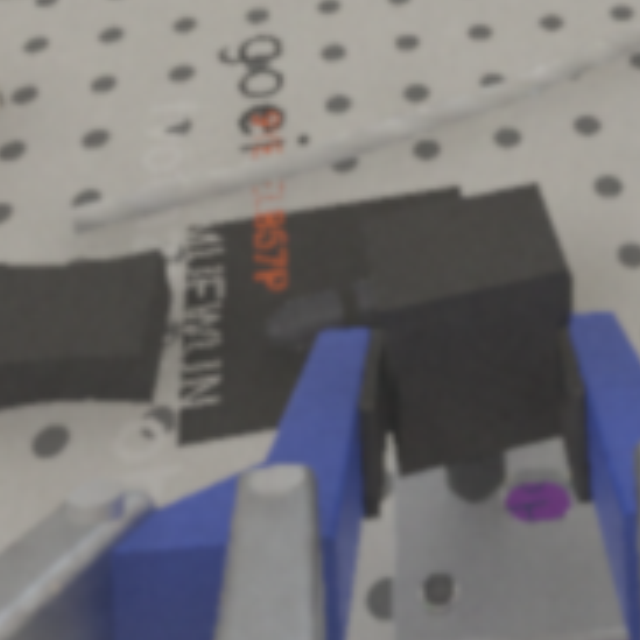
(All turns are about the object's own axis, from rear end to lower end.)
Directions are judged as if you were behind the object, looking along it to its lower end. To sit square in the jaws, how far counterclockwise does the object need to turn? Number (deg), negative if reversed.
-10
